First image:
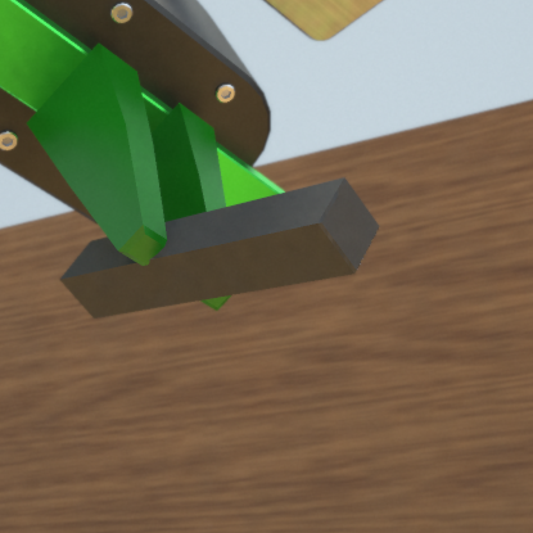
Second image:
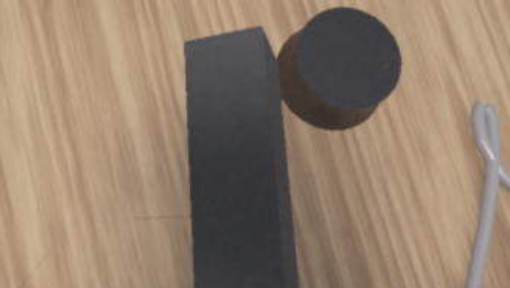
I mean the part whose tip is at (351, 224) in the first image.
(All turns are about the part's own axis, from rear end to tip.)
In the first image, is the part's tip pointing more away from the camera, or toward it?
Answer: toward
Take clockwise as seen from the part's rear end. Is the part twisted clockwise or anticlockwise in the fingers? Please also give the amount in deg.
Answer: anticlockwise, 18°
